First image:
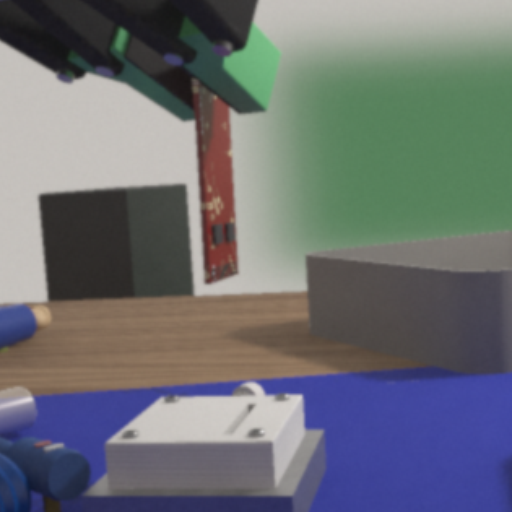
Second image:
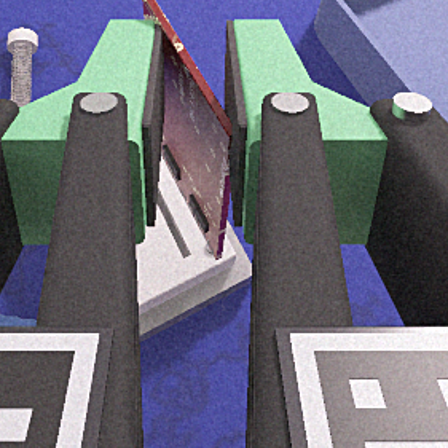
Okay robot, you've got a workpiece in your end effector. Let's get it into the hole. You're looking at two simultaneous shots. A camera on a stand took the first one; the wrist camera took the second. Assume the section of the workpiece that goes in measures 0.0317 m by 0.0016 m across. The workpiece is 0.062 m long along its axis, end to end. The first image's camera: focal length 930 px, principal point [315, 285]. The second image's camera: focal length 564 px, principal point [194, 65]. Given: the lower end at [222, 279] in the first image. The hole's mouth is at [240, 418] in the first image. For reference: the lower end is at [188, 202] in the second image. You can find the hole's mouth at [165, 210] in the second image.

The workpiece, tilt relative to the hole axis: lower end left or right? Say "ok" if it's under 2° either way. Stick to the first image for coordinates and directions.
ok
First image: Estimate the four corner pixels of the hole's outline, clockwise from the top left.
[248, 404], [256, 403], [232, 434], [222, 434]
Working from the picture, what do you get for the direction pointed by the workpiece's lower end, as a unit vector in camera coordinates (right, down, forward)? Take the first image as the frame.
[0.05, 0.99, 0.09]
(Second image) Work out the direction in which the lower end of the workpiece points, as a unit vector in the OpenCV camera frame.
[0.00, 0.58, 0.82]
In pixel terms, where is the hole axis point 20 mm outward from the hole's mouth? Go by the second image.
[163, 187]
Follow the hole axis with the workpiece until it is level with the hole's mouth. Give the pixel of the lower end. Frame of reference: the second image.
[187, 248]
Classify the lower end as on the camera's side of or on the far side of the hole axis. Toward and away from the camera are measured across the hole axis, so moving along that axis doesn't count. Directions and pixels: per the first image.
Camera's side
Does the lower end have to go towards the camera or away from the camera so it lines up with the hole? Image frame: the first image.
Away
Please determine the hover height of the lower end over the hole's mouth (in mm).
42.7 mm
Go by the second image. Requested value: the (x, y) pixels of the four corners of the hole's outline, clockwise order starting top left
[140, 169], [148, 166], [191, 254], [183, 258]
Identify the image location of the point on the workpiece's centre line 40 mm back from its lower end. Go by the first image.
[214, 129]
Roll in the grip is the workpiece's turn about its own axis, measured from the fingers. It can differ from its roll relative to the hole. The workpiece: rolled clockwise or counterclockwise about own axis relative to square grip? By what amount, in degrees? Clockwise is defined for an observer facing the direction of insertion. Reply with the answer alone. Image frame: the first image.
Counterclockwise, 27°
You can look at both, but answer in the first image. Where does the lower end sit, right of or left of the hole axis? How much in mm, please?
Left, 2.4 mm
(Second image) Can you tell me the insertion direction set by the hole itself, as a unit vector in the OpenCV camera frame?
[-0.02, 0.55, 0.84]
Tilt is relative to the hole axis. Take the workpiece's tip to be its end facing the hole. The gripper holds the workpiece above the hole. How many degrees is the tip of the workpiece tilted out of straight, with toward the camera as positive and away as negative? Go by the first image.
+2°
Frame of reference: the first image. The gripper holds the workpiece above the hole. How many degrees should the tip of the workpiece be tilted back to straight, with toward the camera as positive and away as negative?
-2°
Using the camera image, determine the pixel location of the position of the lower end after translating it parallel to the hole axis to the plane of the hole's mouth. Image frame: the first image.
[232, 432]
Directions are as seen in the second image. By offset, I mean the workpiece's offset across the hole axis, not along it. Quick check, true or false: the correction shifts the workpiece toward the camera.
False
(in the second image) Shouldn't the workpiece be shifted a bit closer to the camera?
No
